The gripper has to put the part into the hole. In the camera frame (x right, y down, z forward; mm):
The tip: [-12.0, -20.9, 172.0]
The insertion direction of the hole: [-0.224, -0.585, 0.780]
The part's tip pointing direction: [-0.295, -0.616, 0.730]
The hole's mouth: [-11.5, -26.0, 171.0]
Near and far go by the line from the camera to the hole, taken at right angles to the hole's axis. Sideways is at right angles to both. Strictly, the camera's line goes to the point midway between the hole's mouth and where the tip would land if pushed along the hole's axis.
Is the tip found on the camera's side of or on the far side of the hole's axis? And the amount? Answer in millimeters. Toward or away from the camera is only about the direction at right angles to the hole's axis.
Far side, 4 mm

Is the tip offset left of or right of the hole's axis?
Left

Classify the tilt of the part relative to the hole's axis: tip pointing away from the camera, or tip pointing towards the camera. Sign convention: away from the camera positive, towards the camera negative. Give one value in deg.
-4

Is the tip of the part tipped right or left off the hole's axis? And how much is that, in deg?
Left, 3 degrees
